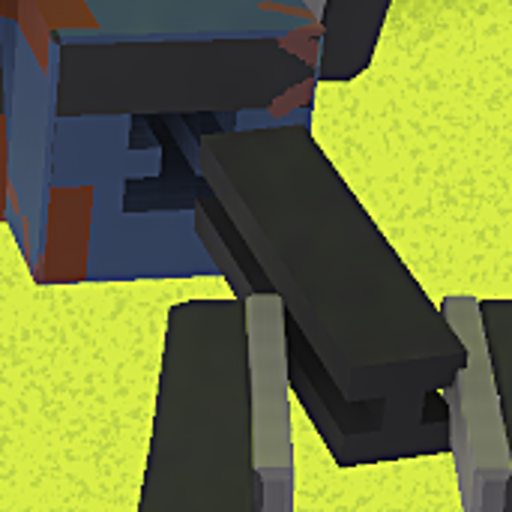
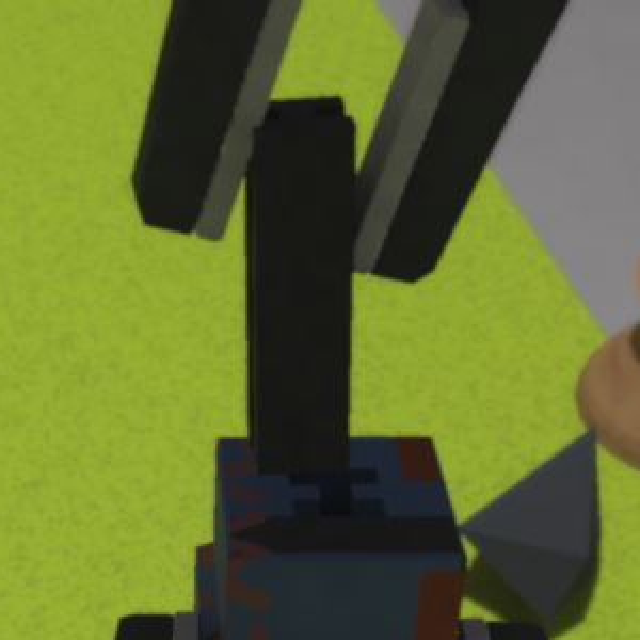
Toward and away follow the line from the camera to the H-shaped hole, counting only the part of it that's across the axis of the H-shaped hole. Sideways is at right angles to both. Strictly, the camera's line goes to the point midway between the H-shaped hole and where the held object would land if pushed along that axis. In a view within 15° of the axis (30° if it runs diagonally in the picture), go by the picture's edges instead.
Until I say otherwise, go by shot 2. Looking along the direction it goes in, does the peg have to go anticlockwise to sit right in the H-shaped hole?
No
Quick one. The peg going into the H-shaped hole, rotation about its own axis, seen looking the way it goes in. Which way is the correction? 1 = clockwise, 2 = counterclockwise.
1
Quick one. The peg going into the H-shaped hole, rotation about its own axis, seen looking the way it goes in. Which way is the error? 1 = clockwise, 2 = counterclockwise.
2
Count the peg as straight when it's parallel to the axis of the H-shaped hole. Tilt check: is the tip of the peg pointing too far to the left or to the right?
right
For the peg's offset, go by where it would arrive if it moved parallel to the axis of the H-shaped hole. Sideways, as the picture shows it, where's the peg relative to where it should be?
Too far left
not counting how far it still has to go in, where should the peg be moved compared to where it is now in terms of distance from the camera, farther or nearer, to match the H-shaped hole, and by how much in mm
farther, 1.3 mm
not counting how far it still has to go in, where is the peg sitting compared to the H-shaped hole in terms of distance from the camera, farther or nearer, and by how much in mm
nearer, 1.3 mm
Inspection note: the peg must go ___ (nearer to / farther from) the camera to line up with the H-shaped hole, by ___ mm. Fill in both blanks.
Farther from, 1.3 mm
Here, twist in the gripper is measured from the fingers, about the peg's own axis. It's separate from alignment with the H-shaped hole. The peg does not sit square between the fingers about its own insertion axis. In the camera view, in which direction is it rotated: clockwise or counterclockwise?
Clockwise
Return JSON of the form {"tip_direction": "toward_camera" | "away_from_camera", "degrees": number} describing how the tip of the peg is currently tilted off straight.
{"tip_direction": "toward_camera", "degrees": 3}
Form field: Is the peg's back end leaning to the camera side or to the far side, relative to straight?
The back end leans 3° to the far side.
